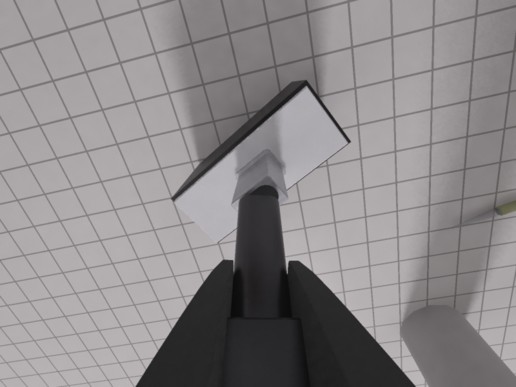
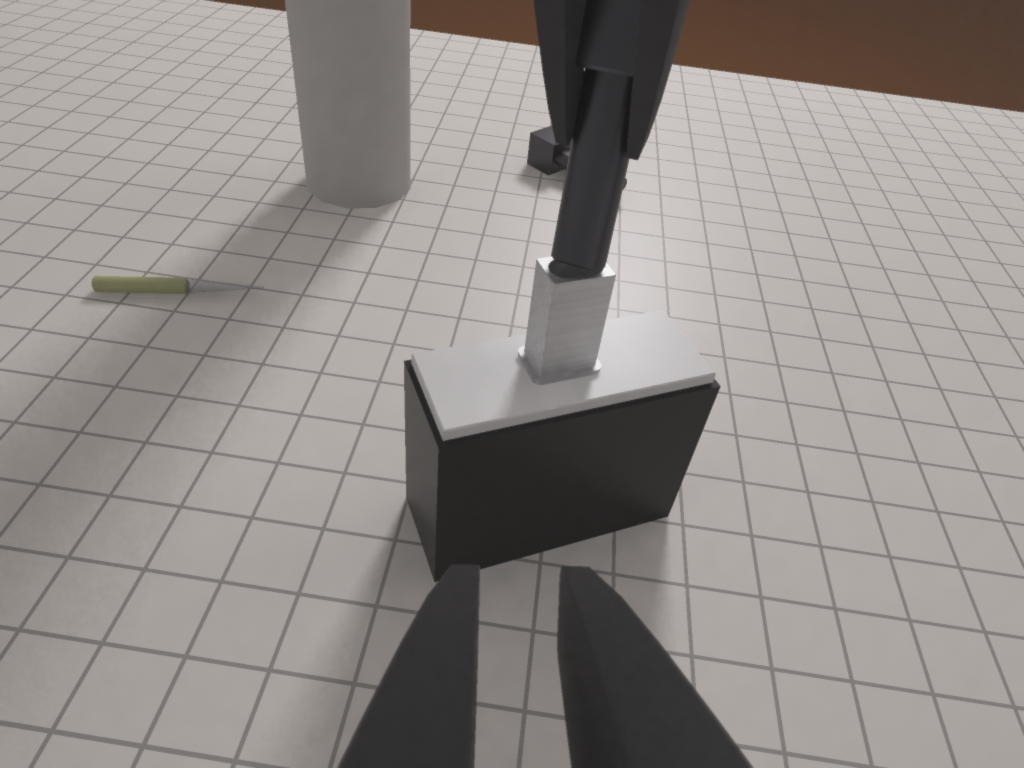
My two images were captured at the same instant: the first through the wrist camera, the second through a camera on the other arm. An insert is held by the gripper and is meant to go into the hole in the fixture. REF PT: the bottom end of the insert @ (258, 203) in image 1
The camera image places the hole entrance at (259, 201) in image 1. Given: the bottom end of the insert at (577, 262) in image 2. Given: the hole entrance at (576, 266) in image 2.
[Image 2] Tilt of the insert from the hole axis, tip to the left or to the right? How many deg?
left, 1.1°
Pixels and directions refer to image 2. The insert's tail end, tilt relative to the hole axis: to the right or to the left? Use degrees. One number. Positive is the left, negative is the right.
-1.1
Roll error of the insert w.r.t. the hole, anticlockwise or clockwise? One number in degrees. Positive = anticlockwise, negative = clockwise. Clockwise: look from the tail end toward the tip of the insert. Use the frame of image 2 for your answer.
-42.7
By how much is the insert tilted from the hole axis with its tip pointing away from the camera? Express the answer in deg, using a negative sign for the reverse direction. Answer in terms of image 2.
-16.1
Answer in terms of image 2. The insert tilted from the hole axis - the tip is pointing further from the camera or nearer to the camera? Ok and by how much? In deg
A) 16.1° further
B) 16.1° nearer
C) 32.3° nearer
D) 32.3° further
B
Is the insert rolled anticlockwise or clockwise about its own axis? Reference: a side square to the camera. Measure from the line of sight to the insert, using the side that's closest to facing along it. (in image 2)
clockwise
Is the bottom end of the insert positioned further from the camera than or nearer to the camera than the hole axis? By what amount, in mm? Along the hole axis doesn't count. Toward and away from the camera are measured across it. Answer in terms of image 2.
further, 0.2 mm
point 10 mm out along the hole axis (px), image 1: (259, 211)
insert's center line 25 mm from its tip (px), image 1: (259, 247)
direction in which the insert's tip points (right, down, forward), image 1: [-0.01, -0.62, 0.78]
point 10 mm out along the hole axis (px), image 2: (580, 240)
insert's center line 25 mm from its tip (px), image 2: (593, 185)
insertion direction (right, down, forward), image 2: [-0.09, 0.72, 0.68]
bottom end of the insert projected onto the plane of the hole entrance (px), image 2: (577, 266)
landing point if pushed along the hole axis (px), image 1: (259, 202)
